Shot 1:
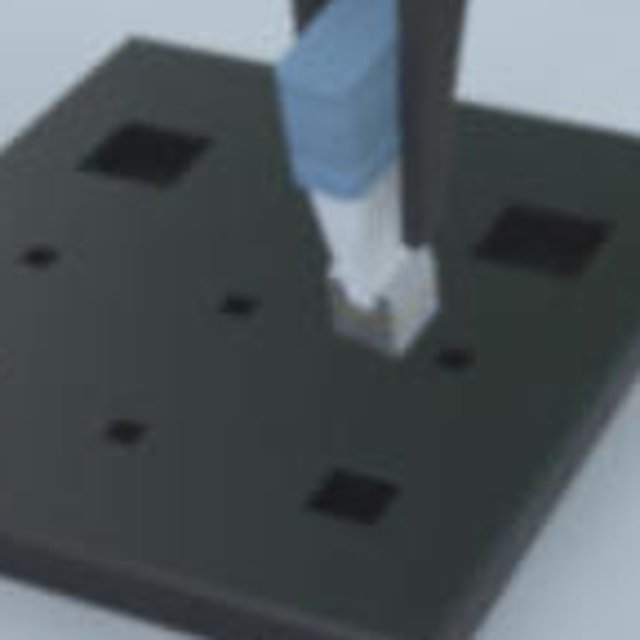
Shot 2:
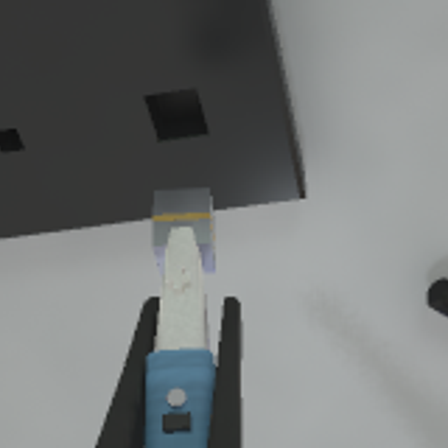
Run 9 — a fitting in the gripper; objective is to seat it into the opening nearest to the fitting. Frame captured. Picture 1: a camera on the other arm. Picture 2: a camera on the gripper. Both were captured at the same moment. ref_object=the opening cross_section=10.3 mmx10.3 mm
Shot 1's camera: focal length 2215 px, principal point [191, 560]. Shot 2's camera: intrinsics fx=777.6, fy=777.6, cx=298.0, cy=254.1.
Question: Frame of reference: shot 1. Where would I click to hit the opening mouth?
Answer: [352, 494]
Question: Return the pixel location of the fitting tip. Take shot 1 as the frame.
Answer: [387, 321]
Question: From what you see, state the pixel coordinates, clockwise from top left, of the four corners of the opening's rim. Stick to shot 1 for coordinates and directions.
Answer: [334, 463], [404, 482], [372, 527], [301, 507]
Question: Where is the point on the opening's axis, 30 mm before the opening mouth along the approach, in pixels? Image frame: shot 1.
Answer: [351, 306]
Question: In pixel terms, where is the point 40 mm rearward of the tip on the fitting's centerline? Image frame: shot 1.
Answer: [354, 85]
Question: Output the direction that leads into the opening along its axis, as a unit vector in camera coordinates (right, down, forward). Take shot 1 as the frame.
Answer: [0.05, 0.77, 0.64]
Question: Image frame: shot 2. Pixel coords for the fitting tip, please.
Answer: [184, 203]
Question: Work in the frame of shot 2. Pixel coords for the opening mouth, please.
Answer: [176, 115]
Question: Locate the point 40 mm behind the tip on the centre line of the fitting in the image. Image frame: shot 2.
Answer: [184, 434]
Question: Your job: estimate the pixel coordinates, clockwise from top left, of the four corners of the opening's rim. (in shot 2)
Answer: [143, 97], [195, 89], [208, 134], [158, 141]
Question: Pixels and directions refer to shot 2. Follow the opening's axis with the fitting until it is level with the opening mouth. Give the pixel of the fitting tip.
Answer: [199, 111]
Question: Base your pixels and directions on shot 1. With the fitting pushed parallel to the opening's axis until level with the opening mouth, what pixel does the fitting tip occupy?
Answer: [386, 503]
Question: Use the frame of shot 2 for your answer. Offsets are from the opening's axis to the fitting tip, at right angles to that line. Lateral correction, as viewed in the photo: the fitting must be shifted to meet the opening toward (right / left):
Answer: Left
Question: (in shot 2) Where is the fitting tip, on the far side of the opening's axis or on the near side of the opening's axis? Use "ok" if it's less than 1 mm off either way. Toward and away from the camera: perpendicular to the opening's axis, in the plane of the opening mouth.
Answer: Near side
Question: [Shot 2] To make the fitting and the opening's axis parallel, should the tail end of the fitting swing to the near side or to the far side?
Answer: Near side
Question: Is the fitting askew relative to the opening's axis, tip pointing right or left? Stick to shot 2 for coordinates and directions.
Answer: Left
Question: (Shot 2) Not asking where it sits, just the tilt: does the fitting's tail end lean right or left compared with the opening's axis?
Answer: Right
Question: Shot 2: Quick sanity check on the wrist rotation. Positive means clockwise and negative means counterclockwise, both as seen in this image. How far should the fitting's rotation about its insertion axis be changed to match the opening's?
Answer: -9.3°
